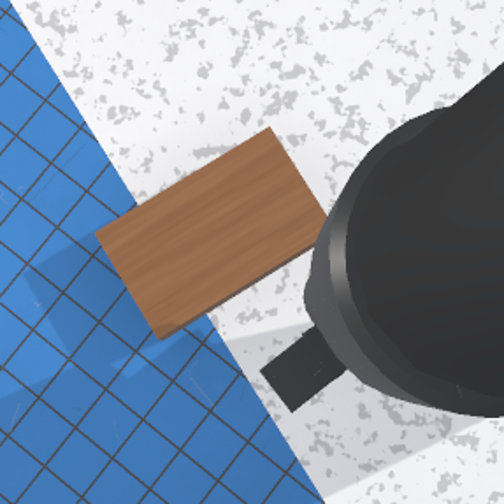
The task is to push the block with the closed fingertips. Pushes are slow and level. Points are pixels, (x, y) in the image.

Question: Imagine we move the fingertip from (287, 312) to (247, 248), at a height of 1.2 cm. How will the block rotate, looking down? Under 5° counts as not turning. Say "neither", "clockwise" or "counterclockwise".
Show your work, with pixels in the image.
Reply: In the image, it goes mostly up.
The center of mass is at (215, 235).
The push's line passes right of the center of mass.
Pushing up, right of the center of mass, turns it counterclockwise.
Answer: counterclockwise
